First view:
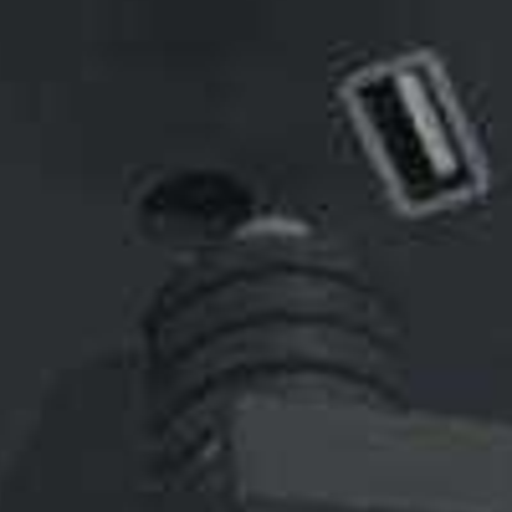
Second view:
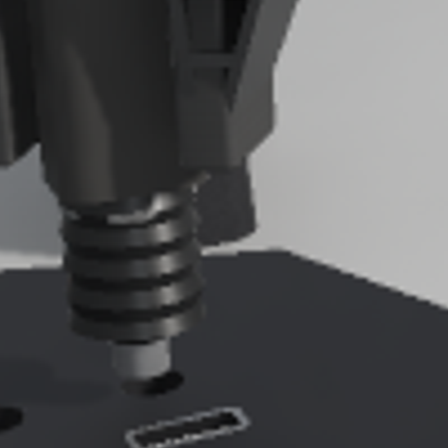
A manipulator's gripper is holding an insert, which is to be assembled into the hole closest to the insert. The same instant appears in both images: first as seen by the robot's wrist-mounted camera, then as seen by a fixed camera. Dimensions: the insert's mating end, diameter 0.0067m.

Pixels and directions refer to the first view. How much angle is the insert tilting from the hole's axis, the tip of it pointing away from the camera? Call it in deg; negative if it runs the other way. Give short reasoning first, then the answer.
Tip at (271, 254)
10 mm back along its center line: (279, 371)
If it were straight, that would be at (292, 375)
The difference has a component of 5.9 px closer to the camera
At about 10.81 px/mm, that's 5.9 / 10.81 = 0.5 mm
Its rear end leans asin(0.5 / 10) = 3° that way, so its tip points farther from the camera
Answer: 3
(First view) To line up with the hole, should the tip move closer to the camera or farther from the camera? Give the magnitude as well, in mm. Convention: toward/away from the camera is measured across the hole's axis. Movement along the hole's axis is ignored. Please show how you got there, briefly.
The first view: tip at (271, 254), hole at (195, 215)
The second view: tip at (141, 369), hole at (152, 382)
Let g be the gap along the axis, d the offset away from the first view's camera, and s the offset to the right in the first view
s ≈ 4.3 mm
In the first view it looks 3.2 mm out along the axis: 0.72 g + 0.69 d - 0.01 s = 3.2
In the second view it looks -1.0 mm across the axis (right is positive): -1.0 d - 0.03 s = -1.0
Solving: g = 3.7 mm, d = 0.9 mm
Answer: Closer, 0.9 mm
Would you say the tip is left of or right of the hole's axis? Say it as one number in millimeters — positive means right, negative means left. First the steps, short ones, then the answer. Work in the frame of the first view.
Tip at (271, 254), hole at (195, 215)
Gap along the axis ≈ 3.8 mm
Pushed straight in, it lands at (263, 212)
Its miss has a component of 67.2 px right
Scale that way ≈ 15.47 px/mm
Offset = 67.2 / 15.47 = 4.3 mm
Answer: 4.3
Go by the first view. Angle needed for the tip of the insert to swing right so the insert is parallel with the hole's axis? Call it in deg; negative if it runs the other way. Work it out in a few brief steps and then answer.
Tip at (271, 254)
10 mm back along its center line: (279, 371)
If it were straight, that would be at (292, 375)
The difference has a component of 12.3 px left
At about 16.56 px/mm, that's 12.3 / 16.56 = 0.7 mm
Its rear end leans asin(0.7 / 10) = 4° that way, so its tip points right
Answer: -4
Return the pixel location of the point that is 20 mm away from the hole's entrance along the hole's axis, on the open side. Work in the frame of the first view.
(232, 463)
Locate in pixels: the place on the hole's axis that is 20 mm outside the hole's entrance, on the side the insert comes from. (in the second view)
(129, 227)
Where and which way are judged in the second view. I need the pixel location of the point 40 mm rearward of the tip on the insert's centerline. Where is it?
(112, 40)
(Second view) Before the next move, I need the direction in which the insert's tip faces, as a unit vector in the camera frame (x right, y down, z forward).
[0.07, 0.93, 0.35]
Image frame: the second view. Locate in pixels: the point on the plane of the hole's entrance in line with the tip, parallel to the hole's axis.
(146, 398)
